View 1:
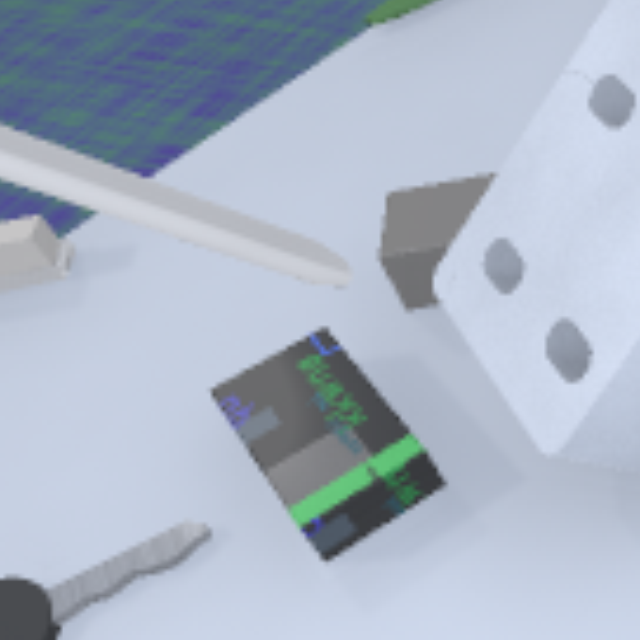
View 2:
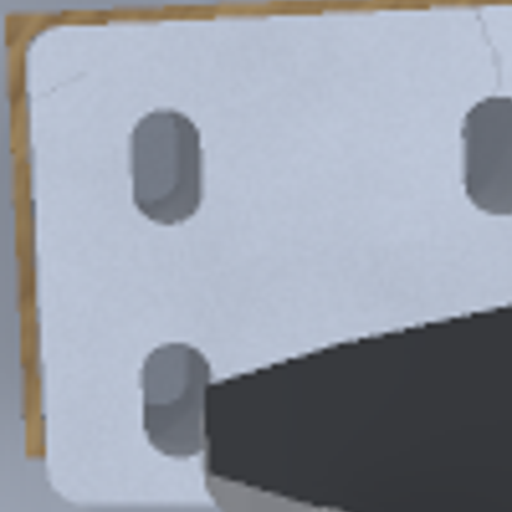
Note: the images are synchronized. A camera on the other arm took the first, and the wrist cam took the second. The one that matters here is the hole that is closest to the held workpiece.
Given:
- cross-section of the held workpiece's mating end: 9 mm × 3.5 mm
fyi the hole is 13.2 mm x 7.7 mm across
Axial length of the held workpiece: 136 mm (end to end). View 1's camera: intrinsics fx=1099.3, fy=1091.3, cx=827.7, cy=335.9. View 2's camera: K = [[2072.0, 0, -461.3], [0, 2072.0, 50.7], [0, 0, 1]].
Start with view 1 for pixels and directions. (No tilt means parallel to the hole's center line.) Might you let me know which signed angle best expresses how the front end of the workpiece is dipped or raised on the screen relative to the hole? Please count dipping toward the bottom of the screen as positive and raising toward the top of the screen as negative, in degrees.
+2°
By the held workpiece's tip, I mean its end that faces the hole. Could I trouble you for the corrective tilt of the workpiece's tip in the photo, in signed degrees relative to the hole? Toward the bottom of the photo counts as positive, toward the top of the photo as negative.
-2°
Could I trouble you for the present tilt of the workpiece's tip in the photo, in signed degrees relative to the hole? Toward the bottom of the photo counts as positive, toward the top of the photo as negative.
+2°
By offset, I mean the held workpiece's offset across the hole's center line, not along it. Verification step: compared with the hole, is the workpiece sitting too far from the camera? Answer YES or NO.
YES
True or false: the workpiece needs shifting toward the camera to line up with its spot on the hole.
True
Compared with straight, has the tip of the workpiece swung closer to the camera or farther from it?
closer
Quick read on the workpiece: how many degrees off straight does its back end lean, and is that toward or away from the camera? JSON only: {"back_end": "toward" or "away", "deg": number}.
{"back_end": "away", "deg": 4}
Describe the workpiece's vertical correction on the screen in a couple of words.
Move it down
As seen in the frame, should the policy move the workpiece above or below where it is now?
Below
